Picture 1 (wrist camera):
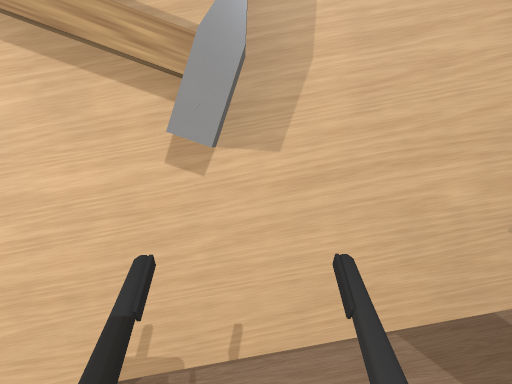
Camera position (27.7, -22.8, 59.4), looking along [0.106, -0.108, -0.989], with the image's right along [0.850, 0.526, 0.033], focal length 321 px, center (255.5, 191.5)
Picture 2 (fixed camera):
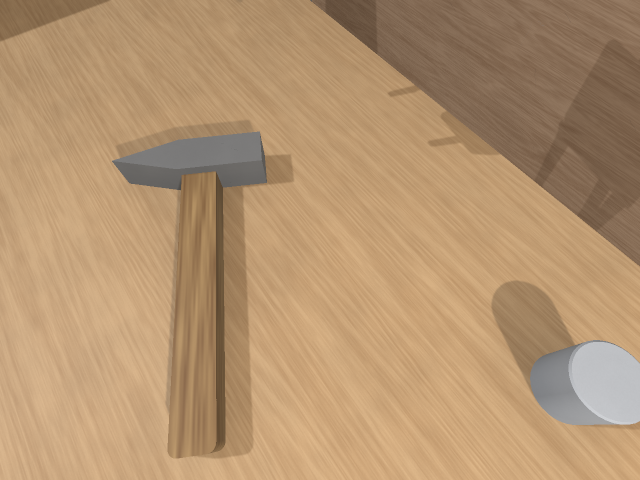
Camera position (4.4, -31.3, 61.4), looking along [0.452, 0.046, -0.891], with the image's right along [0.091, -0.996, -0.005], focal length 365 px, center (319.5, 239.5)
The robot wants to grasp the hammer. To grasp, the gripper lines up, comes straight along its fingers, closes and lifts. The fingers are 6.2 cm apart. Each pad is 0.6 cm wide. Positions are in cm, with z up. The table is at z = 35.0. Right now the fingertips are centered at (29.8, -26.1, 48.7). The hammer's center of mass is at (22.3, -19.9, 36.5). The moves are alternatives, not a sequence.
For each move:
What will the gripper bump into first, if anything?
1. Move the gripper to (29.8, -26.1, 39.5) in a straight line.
Nothing
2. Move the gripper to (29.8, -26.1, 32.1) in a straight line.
The table
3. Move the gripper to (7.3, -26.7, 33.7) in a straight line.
The table
